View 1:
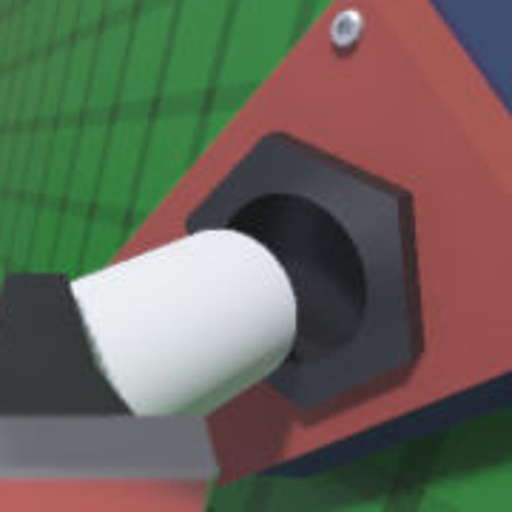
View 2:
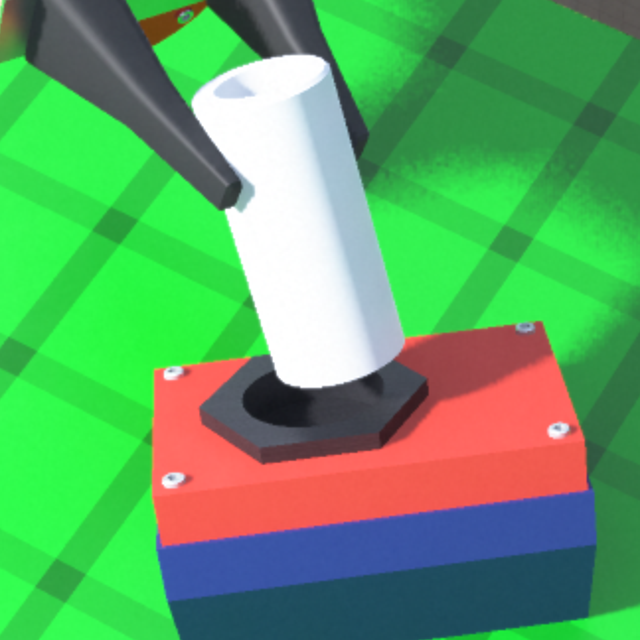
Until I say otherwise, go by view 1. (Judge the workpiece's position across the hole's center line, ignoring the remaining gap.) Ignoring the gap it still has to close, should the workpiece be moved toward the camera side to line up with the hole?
Yes

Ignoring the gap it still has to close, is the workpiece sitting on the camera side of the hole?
No

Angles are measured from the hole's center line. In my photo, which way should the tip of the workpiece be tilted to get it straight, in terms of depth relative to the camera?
Toward the camera

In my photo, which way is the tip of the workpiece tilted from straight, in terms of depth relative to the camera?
Away from the camera
